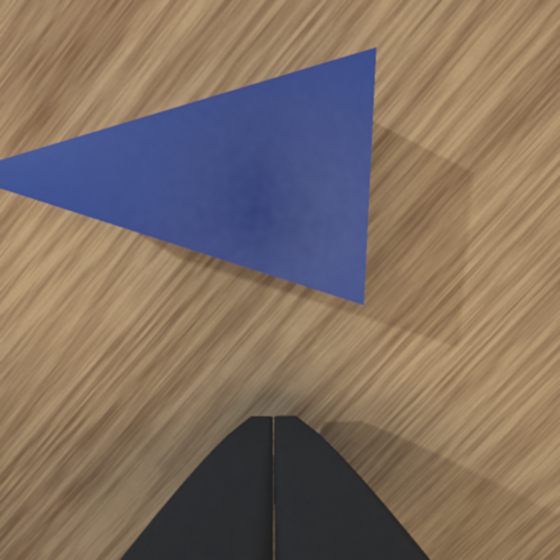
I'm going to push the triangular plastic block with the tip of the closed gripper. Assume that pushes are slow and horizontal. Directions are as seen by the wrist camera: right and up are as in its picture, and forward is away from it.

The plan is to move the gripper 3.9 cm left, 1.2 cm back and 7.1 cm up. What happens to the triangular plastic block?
It slides, and turns clockwise by about 30° (seen from above).
